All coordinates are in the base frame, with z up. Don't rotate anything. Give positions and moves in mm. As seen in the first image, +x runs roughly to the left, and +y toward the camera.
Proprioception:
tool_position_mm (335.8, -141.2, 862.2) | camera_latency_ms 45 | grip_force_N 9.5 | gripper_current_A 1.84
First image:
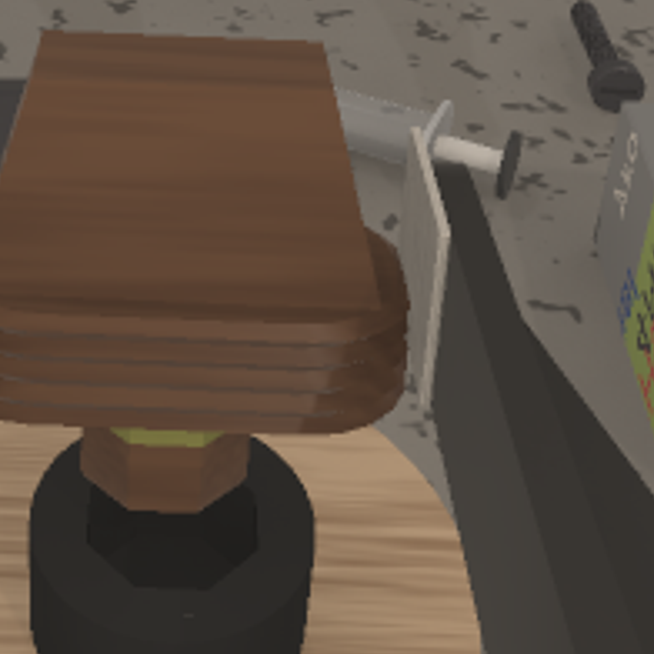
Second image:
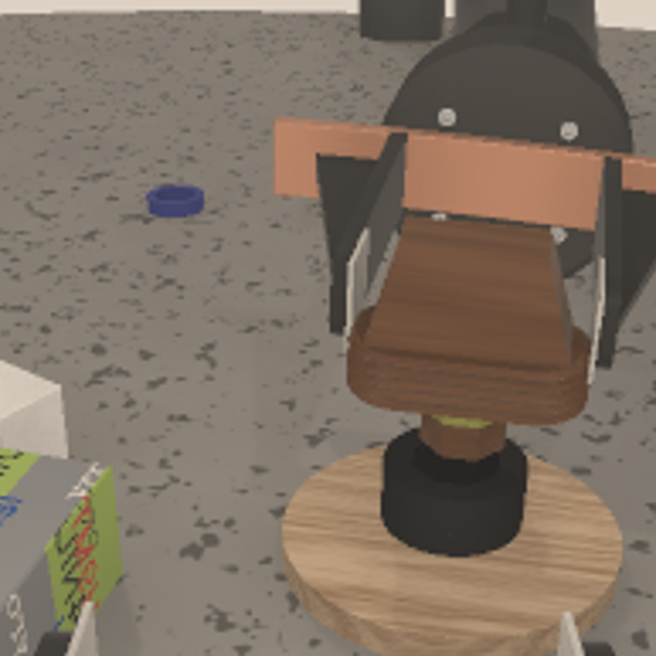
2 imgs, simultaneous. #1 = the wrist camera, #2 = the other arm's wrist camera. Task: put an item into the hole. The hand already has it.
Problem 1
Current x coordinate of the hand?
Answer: 335.8 mm
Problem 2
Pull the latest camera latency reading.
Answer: 45 ms
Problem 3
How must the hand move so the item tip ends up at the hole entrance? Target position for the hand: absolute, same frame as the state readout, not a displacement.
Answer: (334.4, -139.6, 854.1)
